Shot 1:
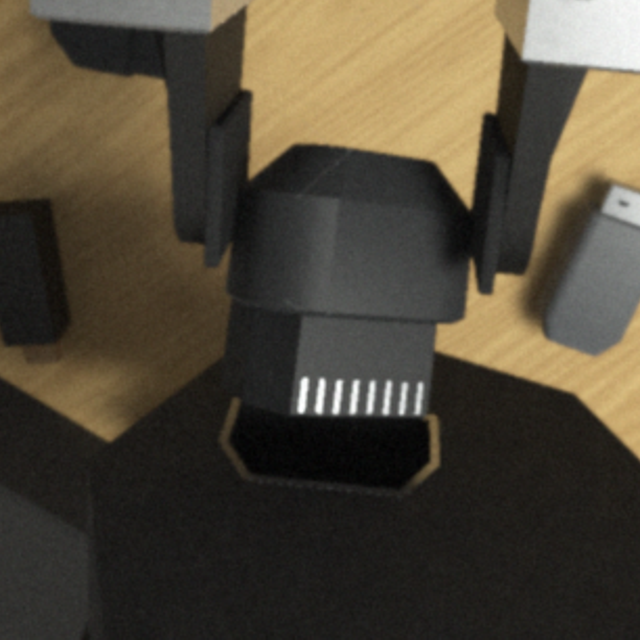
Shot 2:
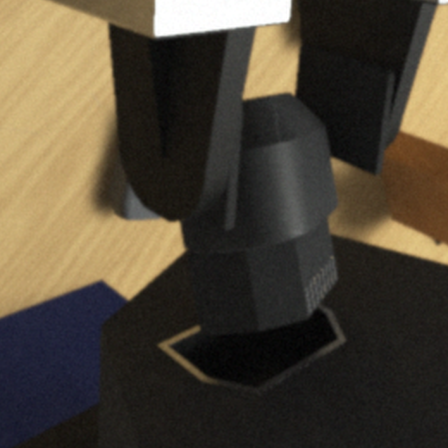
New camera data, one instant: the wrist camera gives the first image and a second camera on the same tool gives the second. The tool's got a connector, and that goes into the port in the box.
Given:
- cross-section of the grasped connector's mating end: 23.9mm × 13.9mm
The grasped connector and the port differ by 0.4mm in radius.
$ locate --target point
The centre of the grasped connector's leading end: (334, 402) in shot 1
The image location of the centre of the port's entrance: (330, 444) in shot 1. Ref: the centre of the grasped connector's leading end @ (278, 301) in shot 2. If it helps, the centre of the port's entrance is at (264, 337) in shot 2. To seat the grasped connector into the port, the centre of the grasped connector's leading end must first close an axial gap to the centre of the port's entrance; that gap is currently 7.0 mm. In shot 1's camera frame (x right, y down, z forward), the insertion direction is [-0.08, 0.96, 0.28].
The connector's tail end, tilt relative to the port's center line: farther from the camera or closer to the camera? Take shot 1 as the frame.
farther
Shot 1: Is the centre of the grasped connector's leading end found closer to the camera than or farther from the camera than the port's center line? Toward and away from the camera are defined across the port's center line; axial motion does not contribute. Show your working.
Shot 1: leading end at (334, 402), port at (330, 444)
Shot 2: leading end at (278, 301), port at (264, 337)
Let g be the gap along the axis, d the offset away from shot 1's camera, and s the offset to the right in shot 1
s ≈ 0.1 mm
In shot 1 it looks 4.6 mm out along the axis: 0.82 g + 0.58 d = 4.6
In shot 2 it looks 1.6 mm across the axis (right is positive): -0.76 d + 0.65 s = 1.6
Solving: g = 7.0 mm, d = -2.0 mm
=> closer
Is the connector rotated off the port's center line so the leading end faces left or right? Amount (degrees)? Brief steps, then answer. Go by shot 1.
Leading end at (334, 402)
20 mm back along its center line: (355, 232)
If it were straight, that would be at (348, 245)
The difference has a component of 6.0 px right
At about 8.69 px/mm, that's 6.0 / 8.69 = 0.7 mm
Its tail end leans asin(0.7 / 20) = 2° that way, so its leading end points left
=> left, 2°
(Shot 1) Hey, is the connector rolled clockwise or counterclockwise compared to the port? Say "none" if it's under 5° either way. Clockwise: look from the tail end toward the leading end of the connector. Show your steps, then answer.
Across its leading end, its midline runs from (237, 400) to (422, 404)
Matched to the port, that would run from (233, 390) to (436, 415)
So it's rolled about 27° counterclockwise
=> counterclockwise
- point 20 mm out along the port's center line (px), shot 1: (342, 294)
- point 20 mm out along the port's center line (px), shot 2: (275, 214)
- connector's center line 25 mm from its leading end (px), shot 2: (249, 130)
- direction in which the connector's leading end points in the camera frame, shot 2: [0.17, 0.99, 0.00]
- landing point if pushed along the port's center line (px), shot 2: (274, 343)
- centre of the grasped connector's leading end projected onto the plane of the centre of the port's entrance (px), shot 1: (330, 453)
